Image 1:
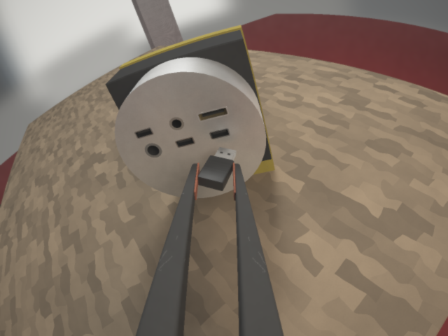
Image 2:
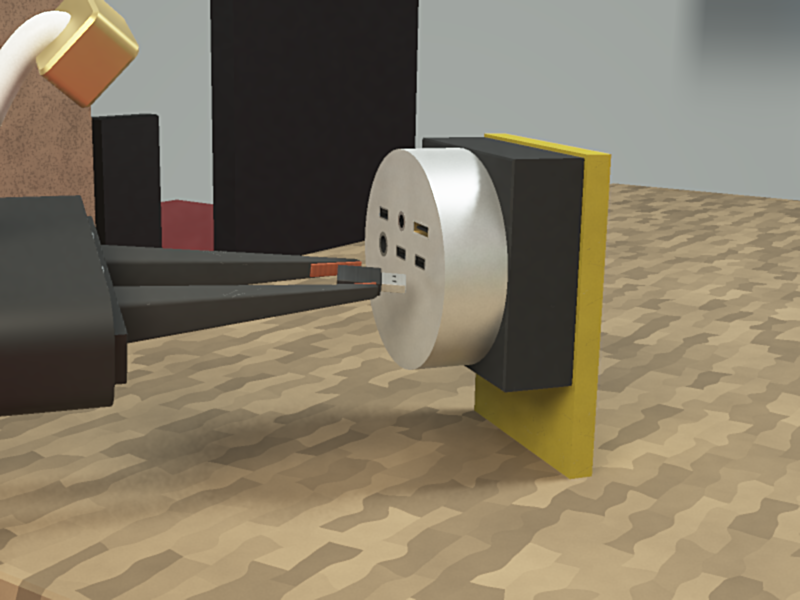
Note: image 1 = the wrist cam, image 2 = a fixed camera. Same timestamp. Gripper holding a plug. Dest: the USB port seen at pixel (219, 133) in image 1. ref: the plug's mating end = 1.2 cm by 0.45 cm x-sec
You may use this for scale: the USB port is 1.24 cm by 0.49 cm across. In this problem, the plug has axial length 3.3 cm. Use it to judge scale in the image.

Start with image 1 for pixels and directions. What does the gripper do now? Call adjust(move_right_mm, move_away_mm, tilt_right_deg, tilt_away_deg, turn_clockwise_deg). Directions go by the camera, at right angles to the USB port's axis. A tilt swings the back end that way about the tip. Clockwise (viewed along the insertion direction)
adjust(-5.7, -8.4, 19, -1, -16)
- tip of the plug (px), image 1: [227, 151]
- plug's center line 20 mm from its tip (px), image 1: [217, 169]
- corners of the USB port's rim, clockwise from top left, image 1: [210, 133], [227, 129], [229, 134], [212, 138]
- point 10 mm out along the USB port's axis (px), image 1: [219, 142]
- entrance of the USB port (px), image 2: [420, 262]
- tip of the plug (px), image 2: [405, 283]
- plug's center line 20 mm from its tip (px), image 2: [364, 280]
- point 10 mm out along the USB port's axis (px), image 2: [400, 263]
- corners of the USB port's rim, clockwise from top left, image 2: [415, 255], [424, 259], [424, 269], [415, 264]
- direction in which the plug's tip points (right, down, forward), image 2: [1.00, 0.08, 0.06]
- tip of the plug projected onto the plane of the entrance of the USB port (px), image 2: [421, 282]
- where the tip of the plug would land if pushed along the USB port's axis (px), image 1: [227, 143]
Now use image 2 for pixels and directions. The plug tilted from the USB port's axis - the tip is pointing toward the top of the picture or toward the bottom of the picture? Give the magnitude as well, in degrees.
8° down
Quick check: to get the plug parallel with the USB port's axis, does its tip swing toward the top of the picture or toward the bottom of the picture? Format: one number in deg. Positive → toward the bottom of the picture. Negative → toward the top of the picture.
-8
